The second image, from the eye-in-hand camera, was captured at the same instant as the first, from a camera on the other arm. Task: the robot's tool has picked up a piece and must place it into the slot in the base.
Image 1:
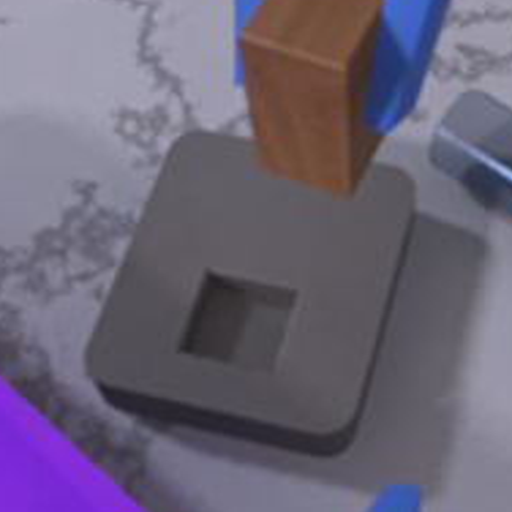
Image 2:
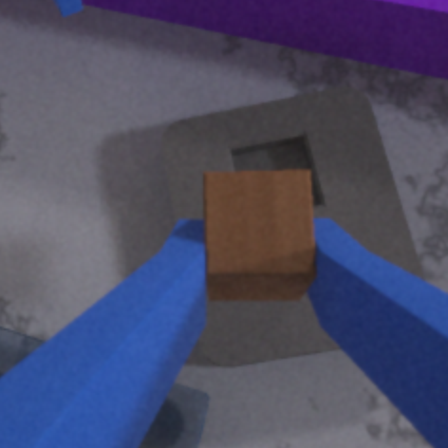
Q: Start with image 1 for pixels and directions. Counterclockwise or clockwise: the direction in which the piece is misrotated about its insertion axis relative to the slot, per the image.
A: clockwise
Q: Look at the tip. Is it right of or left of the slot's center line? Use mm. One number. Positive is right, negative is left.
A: 17.2
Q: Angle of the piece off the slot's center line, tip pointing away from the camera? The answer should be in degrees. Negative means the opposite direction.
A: 0
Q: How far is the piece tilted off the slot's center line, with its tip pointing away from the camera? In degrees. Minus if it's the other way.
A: 0
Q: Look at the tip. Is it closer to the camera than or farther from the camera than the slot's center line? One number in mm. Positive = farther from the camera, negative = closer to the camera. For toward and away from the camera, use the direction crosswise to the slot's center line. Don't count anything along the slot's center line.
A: 15.3
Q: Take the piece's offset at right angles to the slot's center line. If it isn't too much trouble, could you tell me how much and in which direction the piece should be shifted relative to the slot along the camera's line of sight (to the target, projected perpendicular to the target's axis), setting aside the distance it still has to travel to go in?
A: 15.3 mm toward the camera
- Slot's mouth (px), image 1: (240, 318)
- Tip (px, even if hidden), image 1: (325, 147)
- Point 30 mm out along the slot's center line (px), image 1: (217, 213)
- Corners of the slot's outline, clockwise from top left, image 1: (209, 269), (299, 288), (273, 370), (180, 349)
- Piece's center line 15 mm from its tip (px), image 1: (320, 78)
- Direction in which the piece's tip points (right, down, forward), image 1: [0.06, 0.42, 0.90]
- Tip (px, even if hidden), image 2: (252, 257)
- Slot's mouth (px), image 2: (274, 175)
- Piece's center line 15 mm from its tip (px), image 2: (255, 239)
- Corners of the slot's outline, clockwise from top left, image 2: (230, 148), (303, 133), (321, 203), (245, 218)
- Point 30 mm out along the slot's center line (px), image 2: (284, 127)
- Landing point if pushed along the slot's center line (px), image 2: (249, 277)
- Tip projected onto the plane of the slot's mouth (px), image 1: (329, 231)
